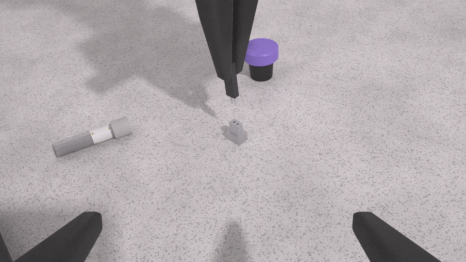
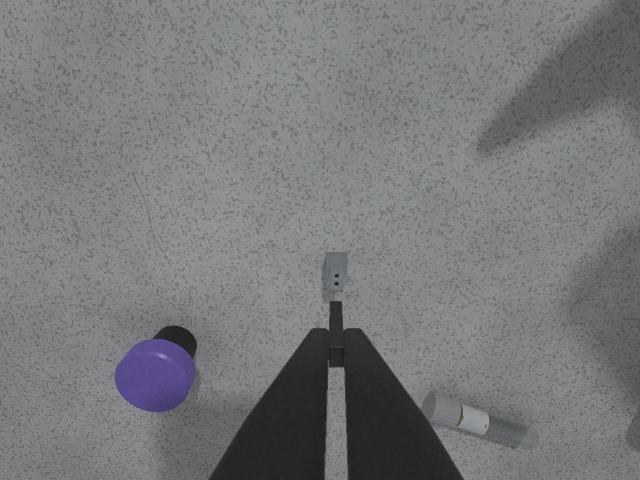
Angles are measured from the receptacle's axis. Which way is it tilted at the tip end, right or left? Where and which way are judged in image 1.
right

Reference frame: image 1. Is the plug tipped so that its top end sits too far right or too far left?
left

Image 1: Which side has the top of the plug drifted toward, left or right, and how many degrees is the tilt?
Left, 2.0°

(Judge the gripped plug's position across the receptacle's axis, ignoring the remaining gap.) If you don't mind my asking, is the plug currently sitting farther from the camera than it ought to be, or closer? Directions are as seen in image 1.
farther

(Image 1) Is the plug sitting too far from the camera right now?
Yes

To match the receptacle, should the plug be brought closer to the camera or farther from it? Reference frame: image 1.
Closer
